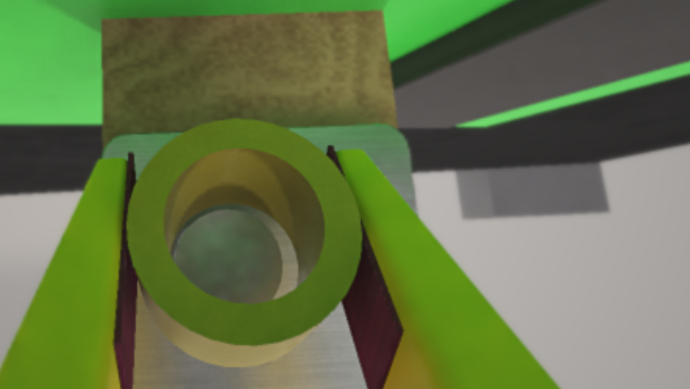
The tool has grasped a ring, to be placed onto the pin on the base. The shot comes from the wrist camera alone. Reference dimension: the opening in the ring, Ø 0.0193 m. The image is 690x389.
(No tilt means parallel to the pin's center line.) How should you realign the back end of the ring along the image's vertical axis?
Tilt it down
